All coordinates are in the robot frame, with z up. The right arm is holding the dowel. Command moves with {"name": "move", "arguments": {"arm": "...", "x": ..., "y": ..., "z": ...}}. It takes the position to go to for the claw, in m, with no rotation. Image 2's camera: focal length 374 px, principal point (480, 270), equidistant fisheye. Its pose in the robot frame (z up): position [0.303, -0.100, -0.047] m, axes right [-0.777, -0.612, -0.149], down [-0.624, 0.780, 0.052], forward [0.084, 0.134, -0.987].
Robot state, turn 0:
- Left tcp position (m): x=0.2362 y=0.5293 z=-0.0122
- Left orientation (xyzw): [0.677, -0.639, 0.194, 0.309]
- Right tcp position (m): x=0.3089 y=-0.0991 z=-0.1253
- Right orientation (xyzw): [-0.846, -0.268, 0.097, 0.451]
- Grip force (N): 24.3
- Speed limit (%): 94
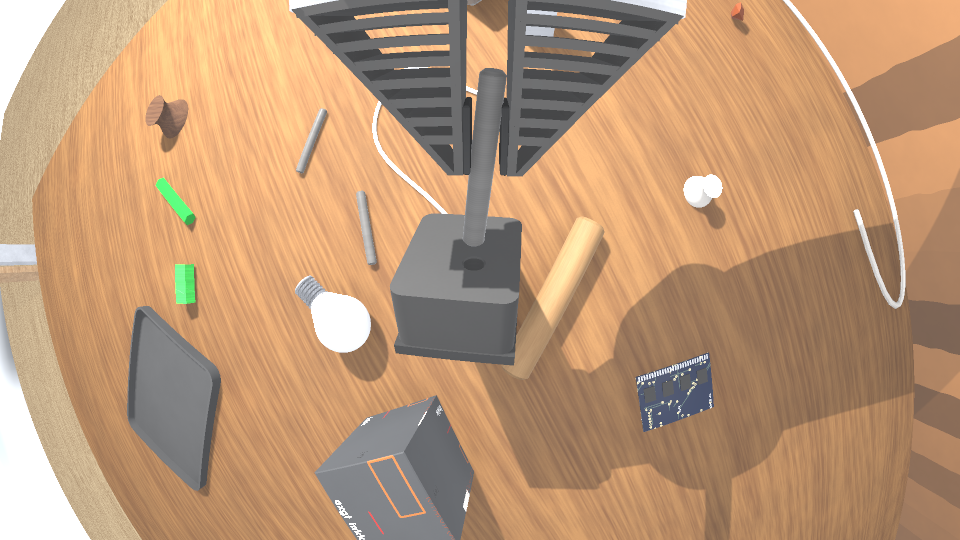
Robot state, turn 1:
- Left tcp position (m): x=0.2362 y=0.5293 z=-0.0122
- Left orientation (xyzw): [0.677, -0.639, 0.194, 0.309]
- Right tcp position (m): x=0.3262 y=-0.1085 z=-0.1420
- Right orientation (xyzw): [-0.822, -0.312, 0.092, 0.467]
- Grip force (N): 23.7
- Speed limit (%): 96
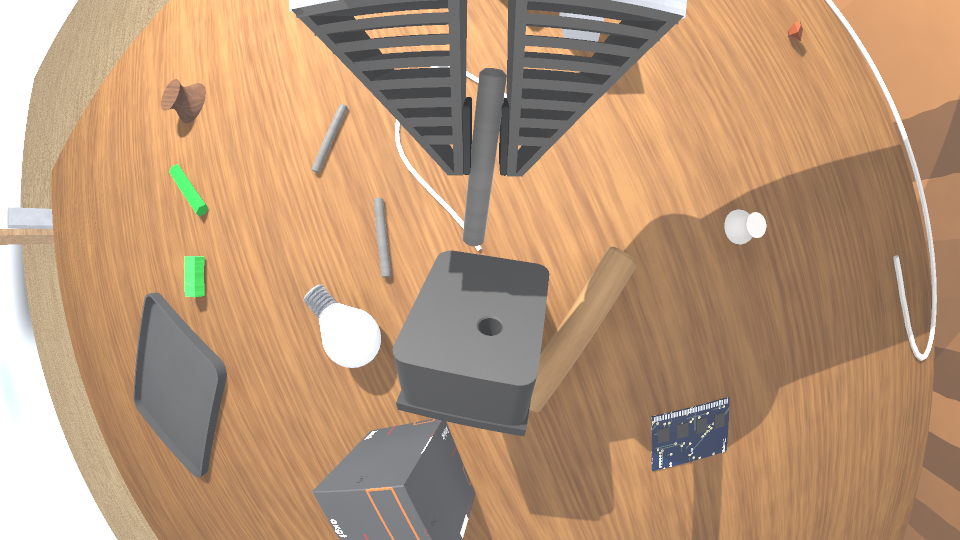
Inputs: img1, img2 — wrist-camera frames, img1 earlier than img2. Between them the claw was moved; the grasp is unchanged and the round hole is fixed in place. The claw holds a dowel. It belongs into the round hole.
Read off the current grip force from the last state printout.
23.7 N
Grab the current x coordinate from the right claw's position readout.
0.3262 m
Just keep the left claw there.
{"name": "move", "arguments": {"arm": "left", "x": 0.2362, "y": 0.5293, "z": -0.0122}}
